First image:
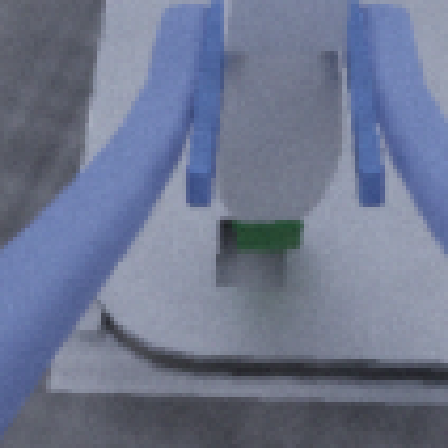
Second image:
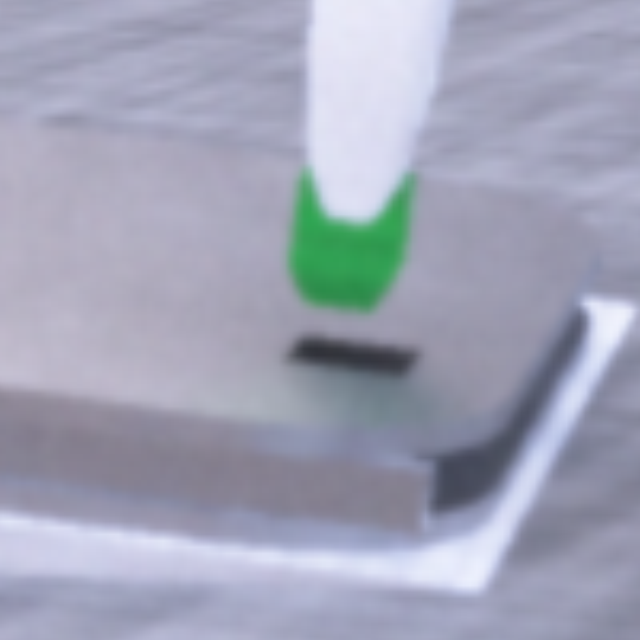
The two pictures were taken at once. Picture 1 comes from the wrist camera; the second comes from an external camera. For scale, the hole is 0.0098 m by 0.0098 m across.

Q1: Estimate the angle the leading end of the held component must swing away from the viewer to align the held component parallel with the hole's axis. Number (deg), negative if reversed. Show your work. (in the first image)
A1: Leading end at (266, 229)
50 mm back along its center line: (283, 37)
If it were straight, that would be at (272, 35)
The difference has a component of 2.0 px toward the viewer
At about 7.79 px/mm, that's 2.0 / 7.79 = 0.3 mm
Its back end leans asin(0.3 / 50) = 0° that way
Final answer: 0

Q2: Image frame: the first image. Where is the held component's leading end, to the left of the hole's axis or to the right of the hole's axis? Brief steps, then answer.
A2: Leading end at (266, 229), hole at (251, 253)
Gap along the axis ≈ 3.7 mm
Pushed straight in, it lands at (265, 240)
Its miss has a component of 14.2 px to the right
Scale that way ≈ 7.03 px/mm
Offset = 14.2 / 7.03 = 2.0 mm
Final answer: Right

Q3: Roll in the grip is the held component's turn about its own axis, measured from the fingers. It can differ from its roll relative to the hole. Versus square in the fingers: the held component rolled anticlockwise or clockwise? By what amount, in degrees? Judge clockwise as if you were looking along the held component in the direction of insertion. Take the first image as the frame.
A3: Anticlockwise, 3°

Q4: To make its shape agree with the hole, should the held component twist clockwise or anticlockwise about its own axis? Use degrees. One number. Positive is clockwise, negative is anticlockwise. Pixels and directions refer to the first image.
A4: 4

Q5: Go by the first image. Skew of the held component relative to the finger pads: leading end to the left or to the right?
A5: Left

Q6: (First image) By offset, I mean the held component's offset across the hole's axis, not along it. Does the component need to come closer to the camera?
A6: Yes.

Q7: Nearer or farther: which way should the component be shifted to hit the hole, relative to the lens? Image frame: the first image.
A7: Nearer
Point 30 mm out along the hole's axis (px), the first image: (252, 151)
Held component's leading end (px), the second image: (341, 302)
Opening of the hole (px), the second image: (353, 355)
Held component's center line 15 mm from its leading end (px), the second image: (367, 118)
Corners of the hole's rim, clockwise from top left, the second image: (304, 334), (423, 351), (404, 377), (282, 360)
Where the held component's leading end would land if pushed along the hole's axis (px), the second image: (335, 347)

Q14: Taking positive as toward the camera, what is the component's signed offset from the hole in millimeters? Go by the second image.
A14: -2.2 mm

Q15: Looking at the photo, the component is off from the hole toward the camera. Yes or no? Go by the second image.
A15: No
